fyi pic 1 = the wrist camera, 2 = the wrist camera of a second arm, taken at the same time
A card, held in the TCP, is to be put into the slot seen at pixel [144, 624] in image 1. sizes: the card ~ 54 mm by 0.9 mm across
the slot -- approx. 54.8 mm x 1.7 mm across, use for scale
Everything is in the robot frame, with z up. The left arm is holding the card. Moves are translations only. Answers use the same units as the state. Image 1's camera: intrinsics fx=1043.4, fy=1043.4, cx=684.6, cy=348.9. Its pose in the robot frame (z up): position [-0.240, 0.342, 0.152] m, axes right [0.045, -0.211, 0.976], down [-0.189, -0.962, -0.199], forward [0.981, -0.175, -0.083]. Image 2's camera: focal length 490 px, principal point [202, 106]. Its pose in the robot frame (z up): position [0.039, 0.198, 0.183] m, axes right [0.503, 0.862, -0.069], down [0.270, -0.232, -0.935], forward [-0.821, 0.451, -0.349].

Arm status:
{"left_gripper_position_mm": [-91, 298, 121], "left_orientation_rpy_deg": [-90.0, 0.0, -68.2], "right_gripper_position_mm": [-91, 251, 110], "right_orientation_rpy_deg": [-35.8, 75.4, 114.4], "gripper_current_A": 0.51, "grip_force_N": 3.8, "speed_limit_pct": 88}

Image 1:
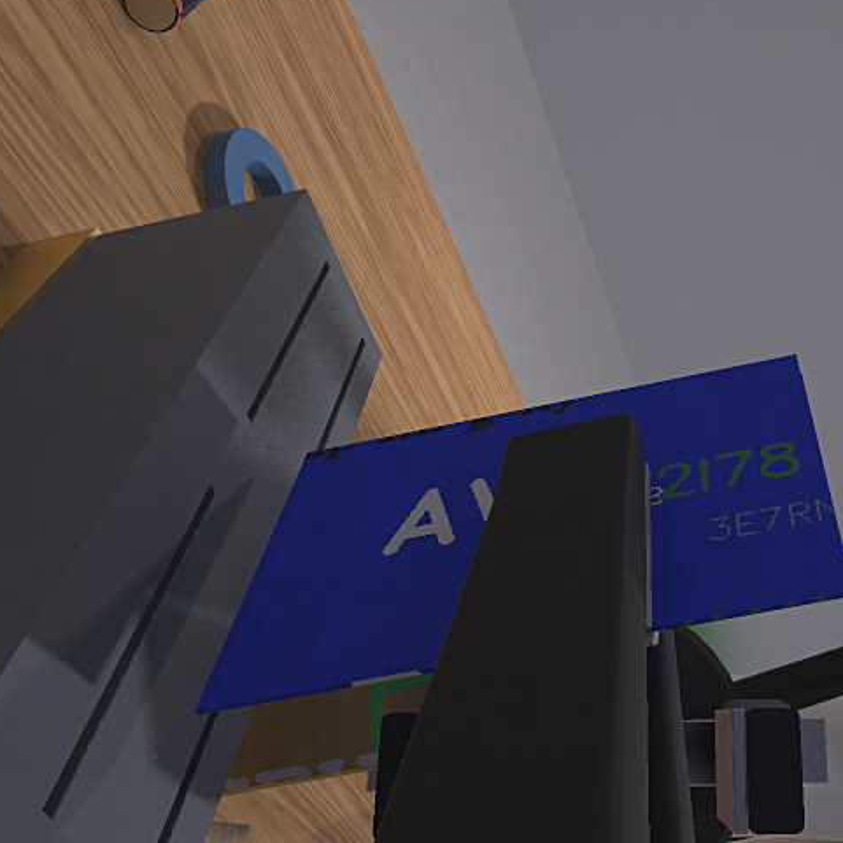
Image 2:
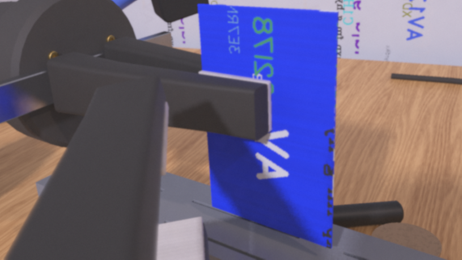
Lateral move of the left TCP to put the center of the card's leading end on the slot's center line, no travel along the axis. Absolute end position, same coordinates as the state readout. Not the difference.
[-110, 299, 121]
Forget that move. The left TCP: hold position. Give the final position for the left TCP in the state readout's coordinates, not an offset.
[-91, 298, 121]
